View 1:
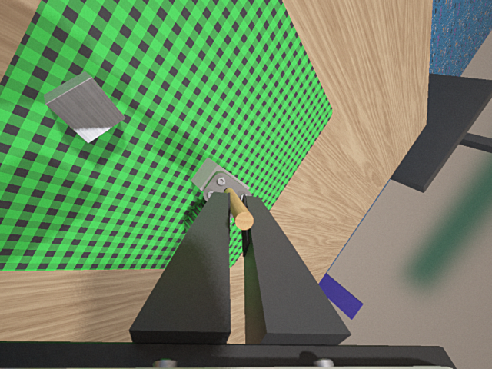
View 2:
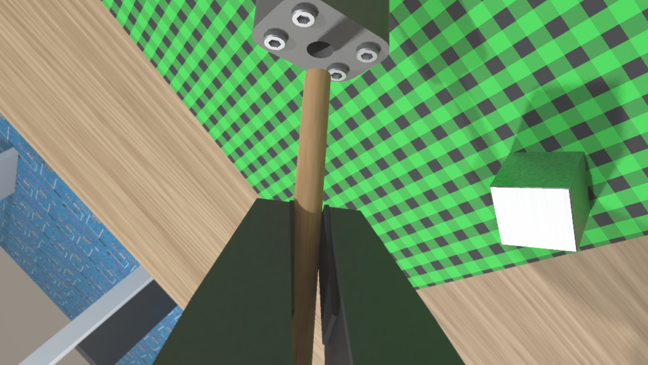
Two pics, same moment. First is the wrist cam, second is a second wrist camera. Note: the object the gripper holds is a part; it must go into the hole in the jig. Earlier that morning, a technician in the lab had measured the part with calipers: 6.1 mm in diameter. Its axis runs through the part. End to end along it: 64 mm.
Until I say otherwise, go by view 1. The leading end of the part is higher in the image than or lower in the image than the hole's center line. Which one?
higher
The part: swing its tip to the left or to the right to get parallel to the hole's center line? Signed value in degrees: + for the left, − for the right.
-1
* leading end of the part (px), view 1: (229, 192)
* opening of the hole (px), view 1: (228, 192)
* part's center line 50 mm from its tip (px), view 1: (239, 211)
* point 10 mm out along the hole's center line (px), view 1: (229, 194)
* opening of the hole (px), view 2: (320, 49)
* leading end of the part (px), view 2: (317, 75)
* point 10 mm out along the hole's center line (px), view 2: (317, 86)
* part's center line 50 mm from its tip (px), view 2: (300, 293)
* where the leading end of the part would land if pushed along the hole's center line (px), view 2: (319, 51)
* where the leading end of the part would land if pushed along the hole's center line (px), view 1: (228, 191)
